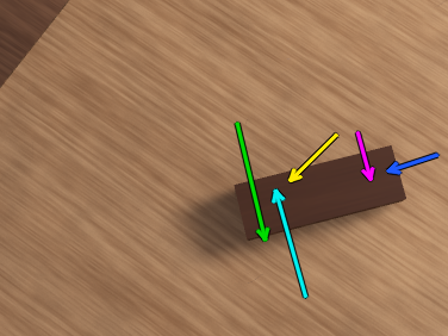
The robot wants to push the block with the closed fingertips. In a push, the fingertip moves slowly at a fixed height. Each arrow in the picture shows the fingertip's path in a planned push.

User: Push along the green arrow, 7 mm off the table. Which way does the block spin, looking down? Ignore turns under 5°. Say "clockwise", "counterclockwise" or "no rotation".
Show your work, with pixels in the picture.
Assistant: The push goes from (237, 123) to (265, 239).
In the picture, it goes mostly down.
The center of mass is at (319, 193).
The push's line passes left of the center of mass.
Pushing down, left of the center of mass, turns it counterclockwise.
Answer: counterclockwise
